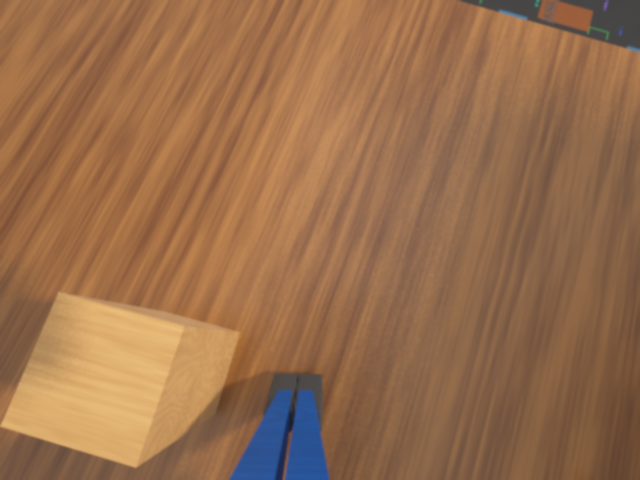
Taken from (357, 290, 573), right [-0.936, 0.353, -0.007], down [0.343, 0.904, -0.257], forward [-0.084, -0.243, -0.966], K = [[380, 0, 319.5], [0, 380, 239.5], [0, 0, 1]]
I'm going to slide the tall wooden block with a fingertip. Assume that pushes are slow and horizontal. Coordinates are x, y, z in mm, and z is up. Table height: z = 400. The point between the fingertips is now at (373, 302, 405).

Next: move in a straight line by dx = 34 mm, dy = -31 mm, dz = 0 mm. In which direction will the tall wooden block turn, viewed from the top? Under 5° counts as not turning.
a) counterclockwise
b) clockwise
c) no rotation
a
